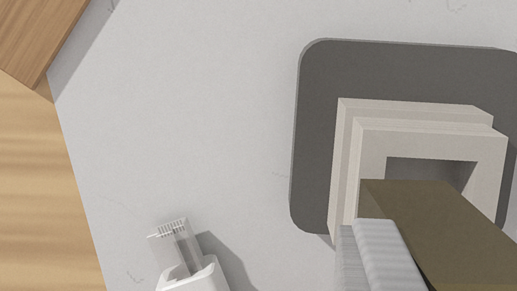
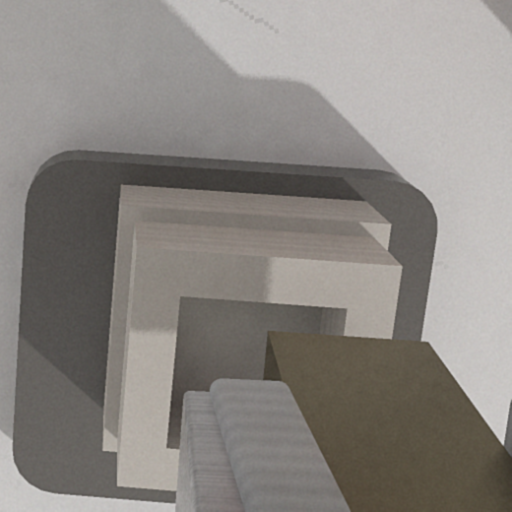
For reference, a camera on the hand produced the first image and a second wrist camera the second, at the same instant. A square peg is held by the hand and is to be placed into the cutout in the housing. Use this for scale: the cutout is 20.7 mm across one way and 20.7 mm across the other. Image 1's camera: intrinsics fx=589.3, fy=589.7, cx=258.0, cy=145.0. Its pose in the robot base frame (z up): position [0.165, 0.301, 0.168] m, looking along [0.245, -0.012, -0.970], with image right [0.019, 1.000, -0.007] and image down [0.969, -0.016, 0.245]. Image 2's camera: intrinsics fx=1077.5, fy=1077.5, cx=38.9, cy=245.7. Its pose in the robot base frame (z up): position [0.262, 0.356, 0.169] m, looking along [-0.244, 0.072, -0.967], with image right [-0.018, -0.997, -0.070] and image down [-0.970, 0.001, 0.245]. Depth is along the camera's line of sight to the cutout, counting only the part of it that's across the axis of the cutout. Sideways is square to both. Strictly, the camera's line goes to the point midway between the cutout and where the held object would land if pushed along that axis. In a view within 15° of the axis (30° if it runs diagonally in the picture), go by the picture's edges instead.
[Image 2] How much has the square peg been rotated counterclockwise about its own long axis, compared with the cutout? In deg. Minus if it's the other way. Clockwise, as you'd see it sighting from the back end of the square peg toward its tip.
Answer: +1.1
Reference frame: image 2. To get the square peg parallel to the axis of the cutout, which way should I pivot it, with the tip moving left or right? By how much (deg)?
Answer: Left, 2.1 degrees
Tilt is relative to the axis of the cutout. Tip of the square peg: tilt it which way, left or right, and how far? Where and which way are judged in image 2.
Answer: 2.1° to the left
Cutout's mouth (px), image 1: (426, 202)
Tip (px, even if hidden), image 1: (398, 219)
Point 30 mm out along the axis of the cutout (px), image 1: (471, 258)
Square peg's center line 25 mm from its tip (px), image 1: (436, 271)
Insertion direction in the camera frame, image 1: [0.01, -0.24, 0.97]
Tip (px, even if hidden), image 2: (338, 406)
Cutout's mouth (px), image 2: (254, 380)
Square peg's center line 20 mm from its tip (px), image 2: (369, 484)
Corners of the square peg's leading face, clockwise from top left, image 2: (272, 334), (419, 345), (402, 477), (260, 465)
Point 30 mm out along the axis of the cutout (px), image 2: (291, 489)
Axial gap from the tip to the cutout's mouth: 9 mm
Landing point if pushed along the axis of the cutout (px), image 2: (323, 378)
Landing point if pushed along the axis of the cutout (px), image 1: (389, 204)
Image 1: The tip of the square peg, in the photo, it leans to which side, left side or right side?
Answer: left
